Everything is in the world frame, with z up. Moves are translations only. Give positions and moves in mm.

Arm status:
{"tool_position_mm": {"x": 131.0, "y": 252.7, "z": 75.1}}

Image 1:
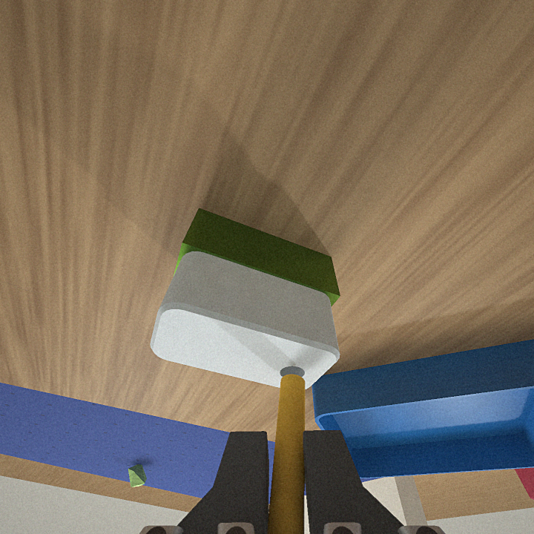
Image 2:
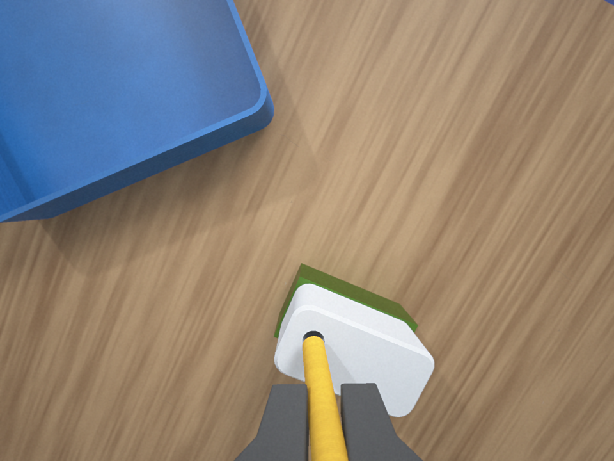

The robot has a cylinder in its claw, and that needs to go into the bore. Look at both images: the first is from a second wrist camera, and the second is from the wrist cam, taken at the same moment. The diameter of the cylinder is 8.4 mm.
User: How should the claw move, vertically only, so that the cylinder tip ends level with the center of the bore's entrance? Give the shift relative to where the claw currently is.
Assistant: {"x": 0.0, "y": 0.0, "z": -3.3}
